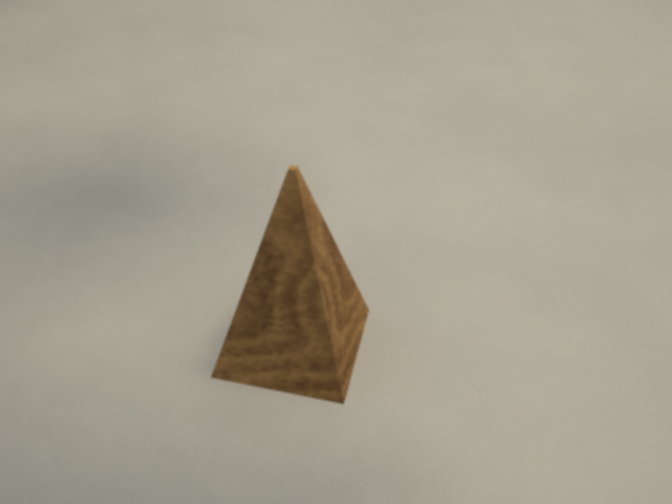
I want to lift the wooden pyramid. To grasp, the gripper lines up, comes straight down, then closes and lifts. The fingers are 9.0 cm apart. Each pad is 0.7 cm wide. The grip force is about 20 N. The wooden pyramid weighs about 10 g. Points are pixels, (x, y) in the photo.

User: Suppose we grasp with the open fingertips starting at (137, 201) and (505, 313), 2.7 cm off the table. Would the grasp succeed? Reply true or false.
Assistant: true
